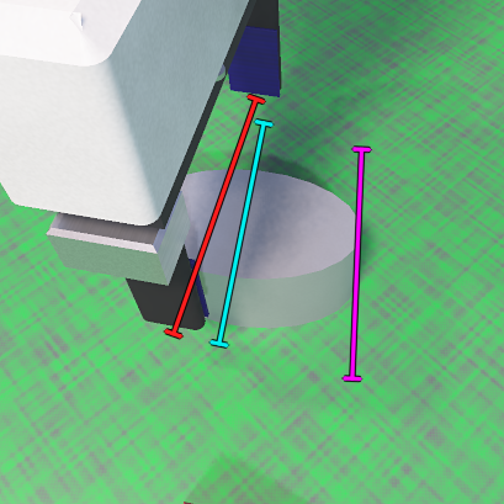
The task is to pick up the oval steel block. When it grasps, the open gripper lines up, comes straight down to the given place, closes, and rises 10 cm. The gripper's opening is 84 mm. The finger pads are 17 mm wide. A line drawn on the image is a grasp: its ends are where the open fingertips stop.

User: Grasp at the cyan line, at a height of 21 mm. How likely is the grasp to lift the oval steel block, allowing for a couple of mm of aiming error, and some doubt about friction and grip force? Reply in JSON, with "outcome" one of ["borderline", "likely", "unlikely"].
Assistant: {"outcome": "likely"}
